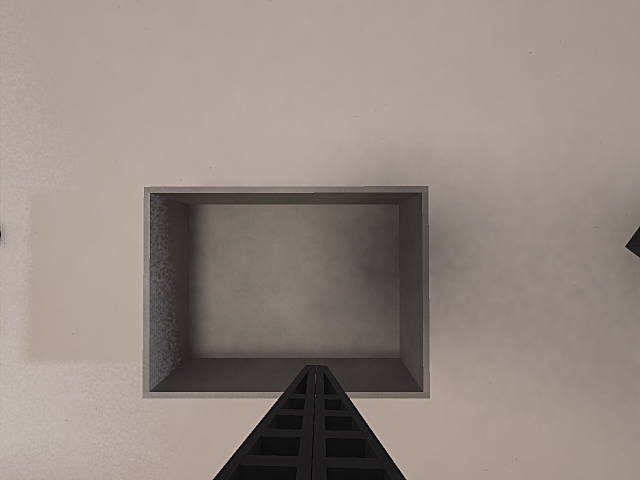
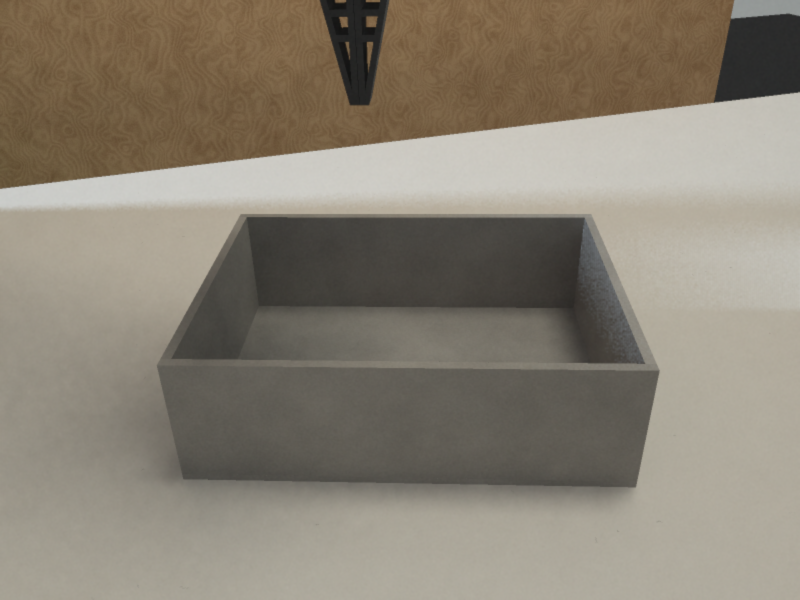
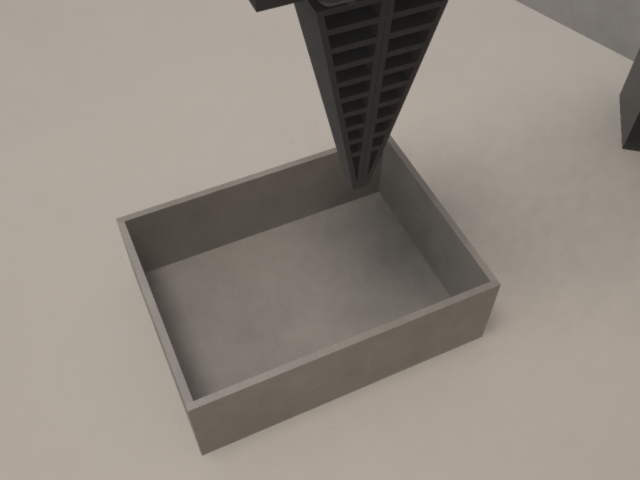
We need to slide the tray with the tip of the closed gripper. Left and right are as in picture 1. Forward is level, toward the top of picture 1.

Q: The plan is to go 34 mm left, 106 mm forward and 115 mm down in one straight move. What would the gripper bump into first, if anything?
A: The tray
